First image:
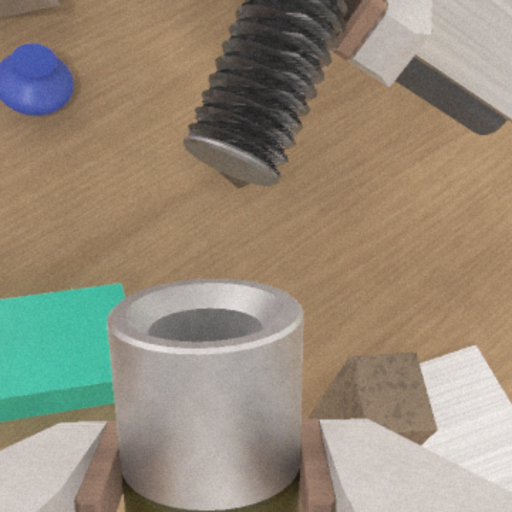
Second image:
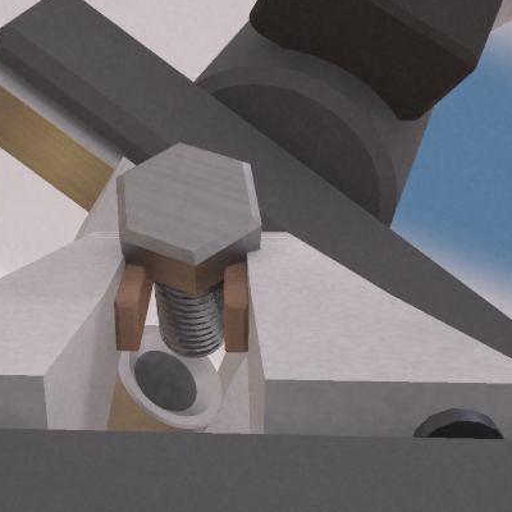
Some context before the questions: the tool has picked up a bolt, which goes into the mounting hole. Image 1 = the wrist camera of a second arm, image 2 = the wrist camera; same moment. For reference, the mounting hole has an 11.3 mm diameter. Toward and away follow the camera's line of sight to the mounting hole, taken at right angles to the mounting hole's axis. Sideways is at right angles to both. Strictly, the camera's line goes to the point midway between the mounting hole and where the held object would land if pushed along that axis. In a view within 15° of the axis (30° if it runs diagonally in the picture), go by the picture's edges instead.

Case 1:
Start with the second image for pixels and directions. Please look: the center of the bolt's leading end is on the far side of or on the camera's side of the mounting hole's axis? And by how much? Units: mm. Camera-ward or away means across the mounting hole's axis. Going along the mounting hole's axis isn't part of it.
Camera's side, 4.0 mm

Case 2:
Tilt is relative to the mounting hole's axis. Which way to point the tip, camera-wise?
Toward the camera.

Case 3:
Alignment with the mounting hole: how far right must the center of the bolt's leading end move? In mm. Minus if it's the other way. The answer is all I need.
2.0

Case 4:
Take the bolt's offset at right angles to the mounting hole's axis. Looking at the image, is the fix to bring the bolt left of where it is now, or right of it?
The fix is to bring it right.
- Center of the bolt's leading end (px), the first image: [229, 165]
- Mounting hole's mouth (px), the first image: [204, 310]
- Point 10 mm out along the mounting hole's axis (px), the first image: [200, 207]
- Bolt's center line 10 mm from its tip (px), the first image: [272, 62]
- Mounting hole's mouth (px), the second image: [172, 373]
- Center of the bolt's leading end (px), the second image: [194, 328]
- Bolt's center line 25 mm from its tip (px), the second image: [187, 220]
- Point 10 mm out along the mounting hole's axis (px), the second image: [205, 336]
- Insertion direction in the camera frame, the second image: [-0.49, 0.64, 0.60]
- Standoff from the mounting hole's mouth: 12.9 mm
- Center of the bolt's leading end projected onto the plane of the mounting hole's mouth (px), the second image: [150, 378]
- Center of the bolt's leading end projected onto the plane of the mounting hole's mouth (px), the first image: [231, 295]

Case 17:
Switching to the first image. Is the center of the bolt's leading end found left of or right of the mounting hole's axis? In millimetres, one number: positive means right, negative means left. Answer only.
2.7

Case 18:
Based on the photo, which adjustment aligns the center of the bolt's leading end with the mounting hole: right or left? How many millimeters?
Left, 2.7 mm
